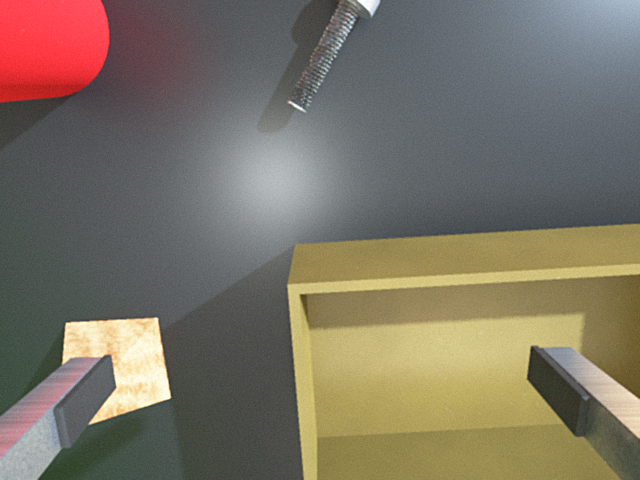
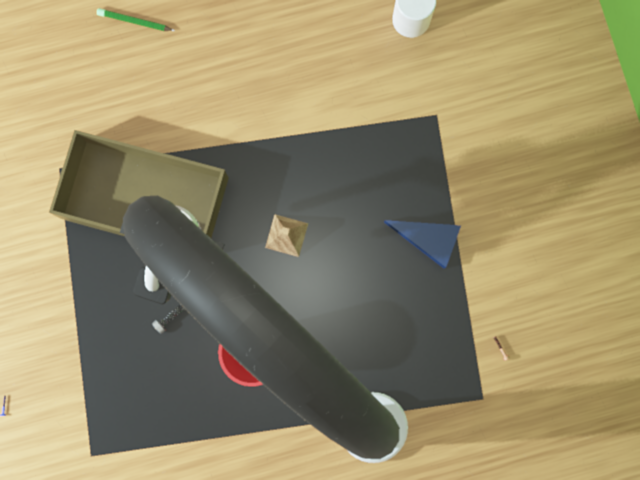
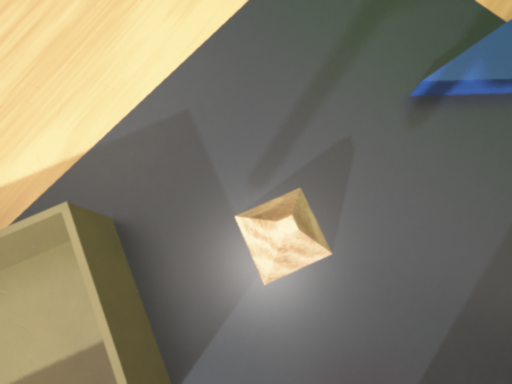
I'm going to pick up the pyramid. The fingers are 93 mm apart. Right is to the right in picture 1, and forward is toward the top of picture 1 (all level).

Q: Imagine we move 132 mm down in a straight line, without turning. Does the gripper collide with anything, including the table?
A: Yes.
